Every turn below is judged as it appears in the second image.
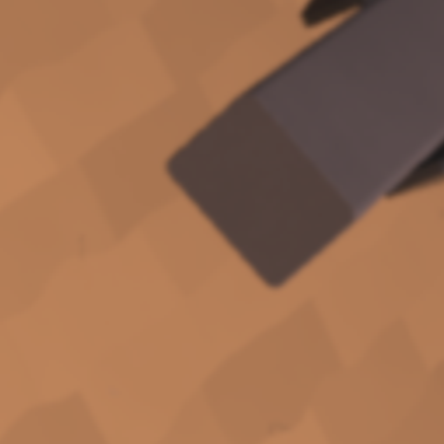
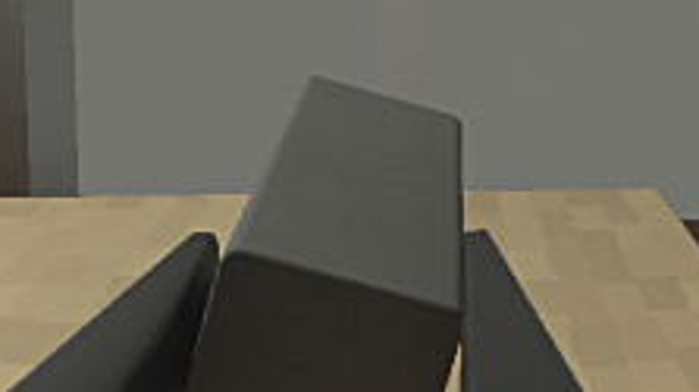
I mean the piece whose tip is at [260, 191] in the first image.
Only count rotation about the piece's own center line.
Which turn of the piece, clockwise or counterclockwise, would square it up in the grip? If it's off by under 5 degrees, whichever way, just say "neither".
Counterclockwise
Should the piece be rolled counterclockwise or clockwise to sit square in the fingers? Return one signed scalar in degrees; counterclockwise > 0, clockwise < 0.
16.9
